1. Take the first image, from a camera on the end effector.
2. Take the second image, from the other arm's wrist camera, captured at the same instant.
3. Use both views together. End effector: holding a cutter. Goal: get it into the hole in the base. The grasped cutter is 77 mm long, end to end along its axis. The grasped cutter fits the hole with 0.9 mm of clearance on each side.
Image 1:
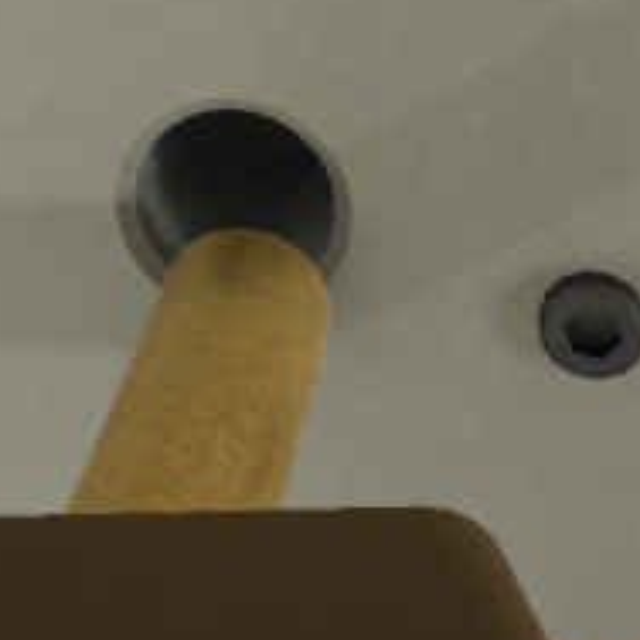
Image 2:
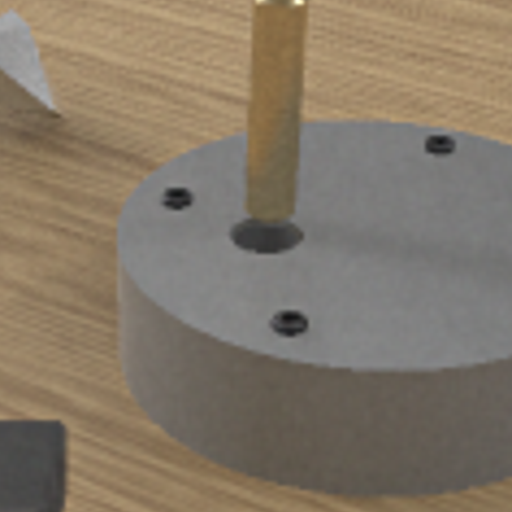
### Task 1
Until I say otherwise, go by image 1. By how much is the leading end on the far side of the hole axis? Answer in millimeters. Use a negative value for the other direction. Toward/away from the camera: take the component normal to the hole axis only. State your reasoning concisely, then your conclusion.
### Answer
Image 1: leading end at (249, 299), hole at (232, 209)
Image 2: leading end at (269, 212), hole at (266, 235)
Let g be the gap along the axis, d the offset away from image 1's camera, and s the offset to the right in image 1
s ≈ 2.0 mm
In image 1 it looks 3.7 mm out along the axis: 0.42 g + 0.91 d - 0.02 s = 3.7
In image 2 it looks 3.4 mm out along the axis: 0.88 g + 0.38 d + 0.29 s = 3.4
Solving: g = 1.8 mm, d = 3.3 mm
Answer: +3.3
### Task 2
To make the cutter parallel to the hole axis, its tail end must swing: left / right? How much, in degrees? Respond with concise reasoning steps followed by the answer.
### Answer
Leading end at (249, 299)
10 mm back along its center line: (214, 397)
If it were straight, that would be at (220, 398)
The difference has a component of 6.1 px left
At about 23.7 px/mm, that's 6.1 / 23.7 = 0.3 mm
Its tail end leans asin(0.3 / 10) = 2° that way, so its leading end points right
Answer: right, 2°
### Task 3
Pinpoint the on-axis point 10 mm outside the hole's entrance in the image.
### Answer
(202, 300)
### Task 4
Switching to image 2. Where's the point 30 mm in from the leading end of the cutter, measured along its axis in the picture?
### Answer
(279, 22)
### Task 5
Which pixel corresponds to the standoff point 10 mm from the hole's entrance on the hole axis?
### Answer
(267, 174)
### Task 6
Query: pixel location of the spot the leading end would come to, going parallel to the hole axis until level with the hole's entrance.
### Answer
(269, 222)
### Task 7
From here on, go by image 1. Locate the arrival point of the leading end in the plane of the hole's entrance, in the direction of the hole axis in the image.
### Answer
(253, 283)
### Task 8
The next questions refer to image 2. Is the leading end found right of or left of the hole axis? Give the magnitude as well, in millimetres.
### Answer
right, 0.4 mm
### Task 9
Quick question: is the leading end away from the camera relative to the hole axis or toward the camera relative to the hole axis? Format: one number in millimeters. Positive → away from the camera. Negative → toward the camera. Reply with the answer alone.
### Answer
+3.8
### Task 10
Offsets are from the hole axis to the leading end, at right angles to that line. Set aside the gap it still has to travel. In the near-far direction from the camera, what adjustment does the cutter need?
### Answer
Move it nearer the camera.
